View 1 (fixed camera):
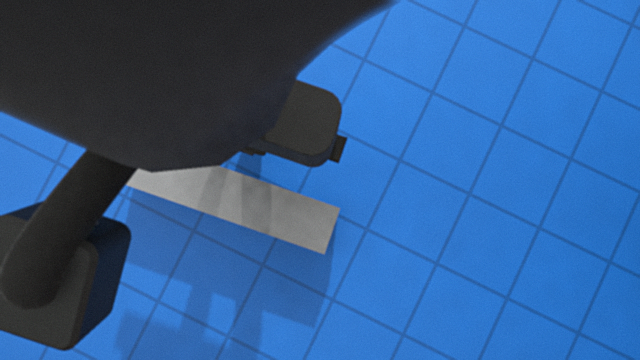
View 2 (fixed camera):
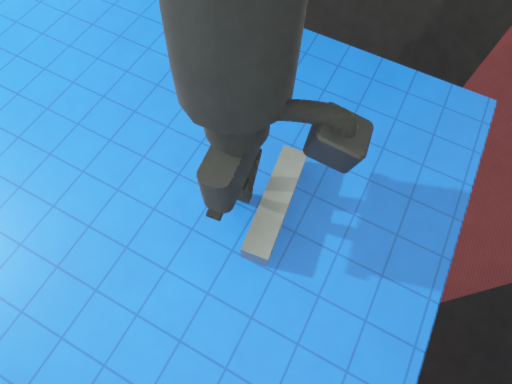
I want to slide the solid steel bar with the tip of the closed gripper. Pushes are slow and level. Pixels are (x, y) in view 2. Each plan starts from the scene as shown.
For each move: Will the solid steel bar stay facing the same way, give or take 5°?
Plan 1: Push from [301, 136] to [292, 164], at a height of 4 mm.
Yes.
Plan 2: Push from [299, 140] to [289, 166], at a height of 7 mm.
Yes.
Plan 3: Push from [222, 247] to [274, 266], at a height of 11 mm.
No.
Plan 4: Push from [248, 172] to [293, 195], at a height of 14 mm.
No.
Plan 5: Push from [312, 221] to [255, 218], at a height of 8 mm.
No.
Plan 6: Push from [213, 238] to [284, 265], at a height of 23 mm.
No.
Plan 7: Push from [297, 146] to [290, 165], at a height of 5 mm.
Yes.
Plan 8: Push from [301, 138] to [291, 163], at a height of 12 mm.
Yes.
